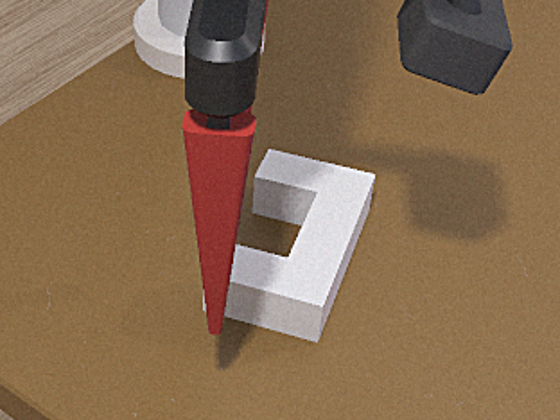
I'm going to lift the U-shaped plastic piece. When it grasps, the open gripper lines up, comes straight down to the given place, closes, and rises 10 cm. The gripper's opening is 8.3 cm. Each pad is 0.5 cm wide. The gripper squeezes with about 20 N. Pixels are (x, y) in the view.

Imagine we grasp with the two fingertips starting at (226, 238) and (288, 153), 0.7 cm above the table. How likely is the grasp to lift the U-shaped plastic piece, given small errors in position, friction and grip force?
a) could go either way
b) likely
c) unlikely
a
